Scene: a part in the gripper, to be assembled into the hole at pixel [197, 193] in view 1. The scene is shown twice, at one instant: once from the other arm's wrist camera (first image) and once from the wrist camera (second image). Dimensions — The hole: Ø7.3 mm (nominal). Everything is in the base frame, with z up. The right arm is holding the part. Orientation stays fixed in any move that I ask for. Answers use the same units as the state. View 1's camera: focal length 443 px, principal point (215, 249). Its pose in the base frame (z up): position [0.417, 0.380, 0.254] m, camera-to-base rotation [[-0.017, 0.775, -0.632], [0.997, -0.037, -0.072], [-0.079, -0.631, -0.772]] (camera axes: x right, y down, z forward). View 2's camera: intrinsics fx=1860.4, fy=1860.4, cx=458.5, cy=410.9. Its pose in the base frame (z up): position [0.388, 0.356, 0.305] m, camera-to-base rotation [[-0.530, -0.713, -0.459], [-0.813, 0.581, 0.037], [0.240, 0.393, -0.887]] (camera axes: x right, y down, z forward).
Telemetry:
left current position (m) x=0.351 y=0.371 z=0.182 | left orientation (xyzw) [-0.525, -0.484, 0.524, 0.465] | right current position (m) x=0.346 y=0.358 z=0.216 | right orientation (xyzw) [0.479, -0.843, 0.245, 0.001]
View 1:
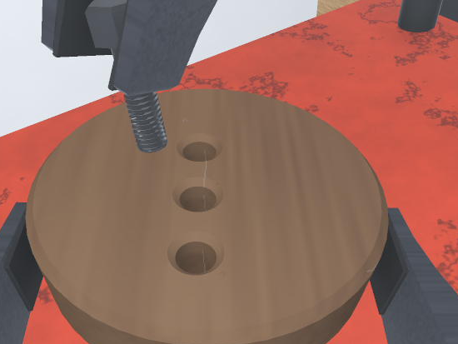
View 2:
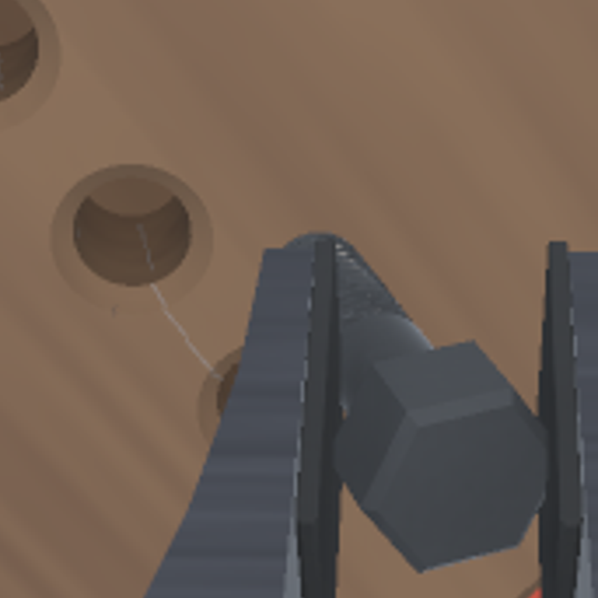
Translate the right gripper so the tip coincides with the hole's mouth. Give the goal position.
x=0.352 y=0.366 z=0.208
